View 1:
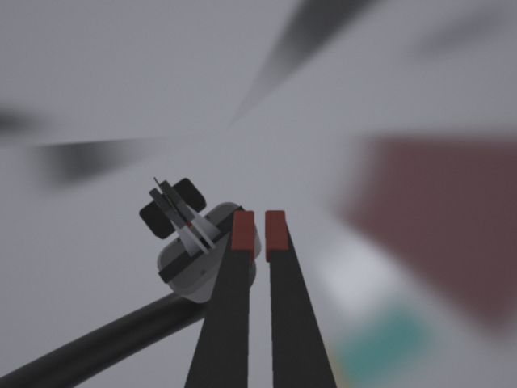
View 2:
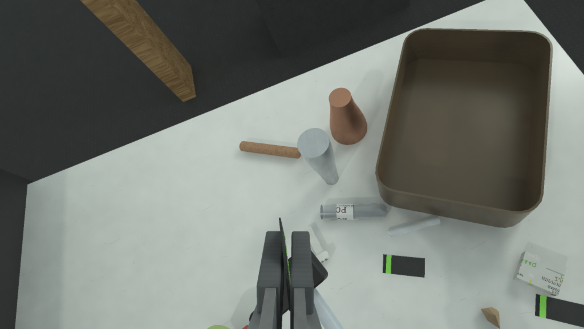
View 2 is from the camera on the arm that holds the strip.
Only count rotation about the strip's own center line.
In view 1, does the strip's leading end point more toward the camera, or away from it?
Toward

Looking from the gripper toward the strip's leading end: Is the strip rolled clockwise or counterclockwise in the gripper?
Counterclockwise

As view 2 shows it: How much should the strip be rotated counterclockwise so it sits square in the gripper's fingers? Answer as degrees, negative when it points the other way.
-7.4
